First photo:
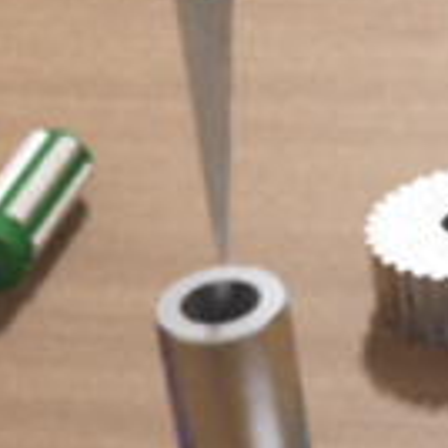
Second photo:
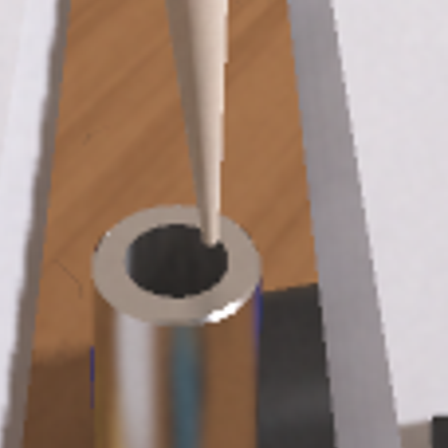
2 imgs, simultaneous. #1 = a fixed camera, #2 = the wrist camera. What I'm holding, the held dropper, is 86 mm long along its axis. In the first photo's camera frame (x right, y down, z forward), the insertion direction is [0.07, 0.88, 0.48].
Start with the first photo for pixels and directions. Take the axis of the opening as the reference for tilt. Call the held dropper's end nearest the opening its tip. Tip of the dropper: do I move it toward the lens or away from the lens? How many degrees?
Toward the lens, 2.4°

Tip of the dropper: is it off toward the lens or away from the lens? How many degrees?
Away from the lens, 2.4°

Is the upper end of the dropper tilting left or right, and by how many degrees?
Right, 4.2 degrees

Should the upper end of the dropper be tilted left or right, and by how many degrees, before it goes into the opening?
Left, 4.2 degrees

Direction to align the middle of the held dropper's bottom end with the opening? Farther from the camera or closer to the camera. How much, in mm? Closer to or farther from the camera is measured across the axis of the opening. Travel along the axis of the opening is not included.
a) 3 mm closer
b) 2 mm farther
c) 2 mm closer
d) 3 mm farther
a

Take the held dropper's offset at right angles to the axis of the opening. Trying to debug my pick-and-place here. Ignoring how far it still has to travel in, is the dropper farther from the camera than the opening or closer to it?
Farther
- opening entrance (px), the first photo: [220, 301]
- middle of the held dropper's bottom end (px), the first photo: [222, 260]
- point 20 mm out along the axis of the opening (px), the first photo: [198, 164]
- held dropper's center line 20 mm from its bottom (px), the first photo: [212, 124]
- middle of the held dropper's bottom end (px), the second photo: [210, 240]
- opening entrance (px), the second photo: [176, 260]
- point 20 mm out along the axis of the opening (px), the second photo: [176, 90]
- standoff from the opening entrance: 4 mm
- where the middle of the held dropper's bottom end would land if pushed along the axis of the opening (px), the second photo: [210, 271]
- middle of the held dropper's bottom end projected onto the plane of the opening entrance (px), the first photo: [226, 285]

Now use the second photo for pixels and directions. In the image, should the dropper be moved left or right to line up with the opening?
Left

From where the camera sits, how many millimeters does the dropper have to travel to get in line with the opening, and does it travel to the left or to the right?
3 mm, to the left

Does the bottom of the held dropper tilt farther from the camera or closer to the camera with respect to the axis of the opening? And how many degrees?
3.8 deg farther

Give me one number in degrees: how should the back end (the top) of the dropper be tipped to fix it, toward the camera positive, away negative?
-3.8°
